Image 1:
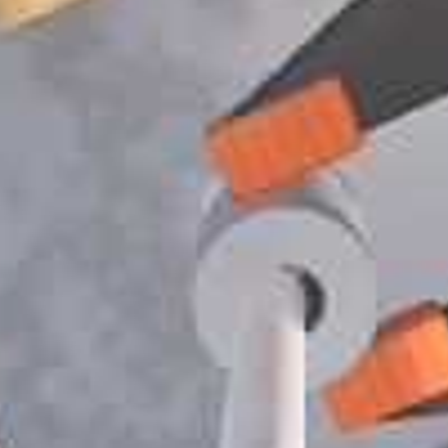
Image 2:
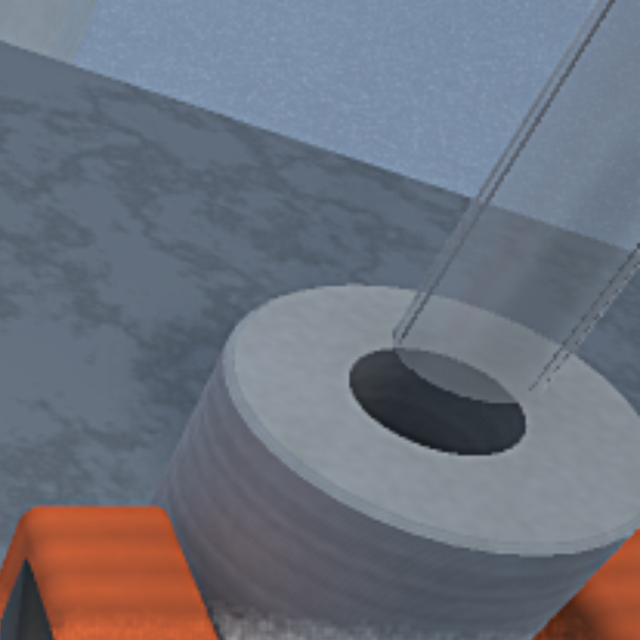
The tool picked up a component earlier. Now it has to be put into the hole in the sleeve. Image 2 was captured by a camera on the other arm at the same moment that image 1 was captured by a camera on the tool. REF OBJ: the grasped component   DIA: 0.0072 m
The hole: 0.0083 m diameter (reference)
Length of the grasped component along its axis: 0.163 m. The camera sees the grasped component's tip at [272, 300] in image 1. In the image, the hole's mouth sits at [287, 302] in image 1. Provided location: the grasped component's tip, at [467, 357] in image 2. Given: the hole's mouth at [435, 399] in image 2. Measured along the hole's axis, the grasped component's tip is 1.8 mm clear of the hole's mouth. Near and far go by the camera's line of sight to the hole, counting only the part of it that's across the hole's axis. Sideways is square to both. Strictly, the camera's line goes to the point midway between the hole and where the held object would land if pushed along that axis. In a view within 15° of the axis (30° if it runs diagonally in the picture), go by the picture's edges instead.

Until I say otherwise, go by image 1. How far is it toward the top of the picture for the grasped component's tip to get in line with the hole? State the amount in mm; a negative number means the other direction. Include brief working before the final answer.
Leading end at [272, 300], hole at [287, 302]
Gap along the axis ≈ 1.8 mm
Pushed straight in, it lands at [272, 296]
Its miss has a component of 6.1 px toward the top of the picture
Scale that way ≈ 9.08 px/mm
Offset = 6.1 / 9.08 = 0.7 mm
Answer: -0.7
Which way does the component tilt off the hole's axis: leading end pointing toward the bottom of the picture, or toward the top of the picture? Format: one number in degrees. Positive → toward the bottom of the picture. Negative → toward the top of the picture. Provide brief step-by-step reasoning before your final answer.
Leading end at [272, 300]
50 mm back along its center line: [265, 413]
If it were straight, that would be at [280, 418]
The difference has a component of 5.5 px toward the top of the picture
At about 10.87 px/mm, that's 5.5 / 10.87 = 0.5 mm
Its back end leans asin(0.5 / 50) = 1° that way, so its leading end points toward the bottom of the picture
Answer: 1
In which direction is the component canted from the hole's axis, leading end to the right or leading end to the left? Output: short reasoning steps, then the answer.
Leading end at [272, 300]
50 mm back along its center line: [265, 413]
If it were straight, that would be at [280, 418]
The difference has a component of 15.8 px to the left
At about 11.2 px/mm, that's 15.8 / 11.2 = 1.4 mm
Its back end leans asin(1.4 / 50) = 2° that way, so its leading end points to the right
Answer: Right
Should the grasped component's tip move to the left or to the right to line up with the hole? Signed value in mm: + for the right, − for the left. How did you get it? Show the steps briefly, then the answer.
Leading end at [272, 300], hole at [287, 302]
Gap along the axis ≈ 1.8 mm
Pushed straight in, it lands at [272, 296]
Its miss has a component of 14.7 px to the left
Scale that way ≈ 9.21 px/mm
Offset = 14.7 / 9.21 = 1.6 mm
Answer: 1.6
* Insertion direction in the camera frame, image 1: [0.00, -0.33, 0.94]
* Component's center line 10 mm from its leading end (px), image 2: [587, 183]
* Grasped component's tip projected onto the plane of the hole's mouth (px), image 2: [449, 384]
